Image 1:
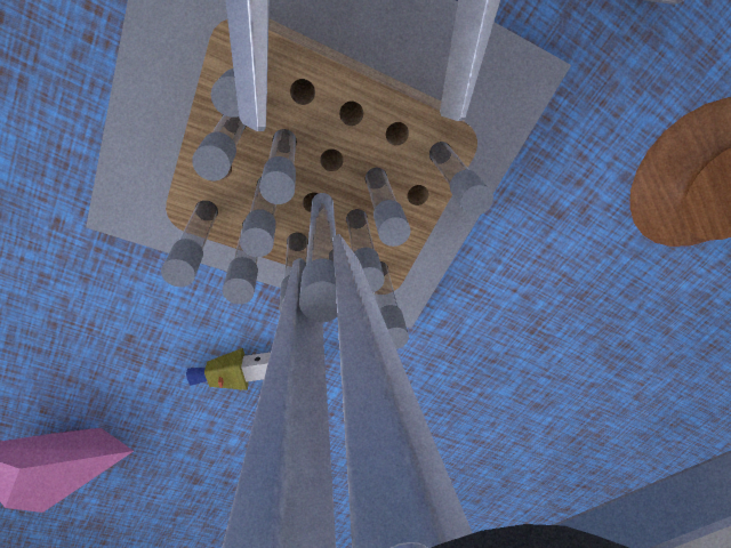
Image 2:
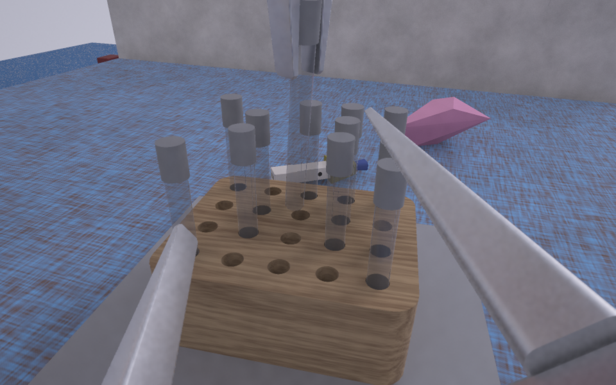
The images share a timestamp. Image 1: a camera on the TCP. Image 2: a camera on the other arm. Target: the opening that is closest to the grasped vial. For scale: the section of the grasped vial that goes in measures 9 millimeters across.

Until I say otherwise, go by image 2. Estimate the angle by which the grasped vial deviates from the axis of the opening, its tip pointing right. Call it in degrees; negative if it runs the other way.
-3
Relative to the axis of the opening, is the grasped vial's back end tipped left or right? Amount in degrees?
Right, 3°
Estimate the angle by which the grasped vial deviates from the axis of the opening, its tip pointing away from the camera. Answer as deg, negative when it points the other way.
8
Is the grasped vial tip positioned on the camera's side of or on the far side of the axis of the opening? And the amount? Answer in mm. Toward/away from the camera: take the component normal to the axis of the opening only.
Camera's side, 3.8 mm
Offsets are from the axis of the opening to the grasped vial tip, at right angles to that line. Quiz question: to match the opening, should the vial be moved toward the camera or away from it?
Away from it
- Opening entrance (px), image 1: x=313, y=202
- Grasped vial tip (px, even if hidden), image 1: x=322, y=203
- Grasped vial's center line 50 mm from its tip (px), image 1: x=322, y=242
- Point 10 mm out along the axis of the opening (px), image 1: x=314, y=212
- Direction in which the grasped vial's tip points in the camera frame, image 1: [-0.08, -0.39, 0.92]
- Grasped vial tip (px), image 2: x=294, y=205
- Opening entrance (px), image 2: x=300, y=215
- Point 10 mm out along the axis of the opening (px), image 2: x=300, y=197
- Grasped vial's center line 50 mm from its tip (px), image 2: x=299, y=111
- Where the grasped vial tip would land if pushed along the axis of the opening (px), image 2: x=294, y=219
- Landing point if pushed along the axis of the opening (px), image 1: x=322, y=195
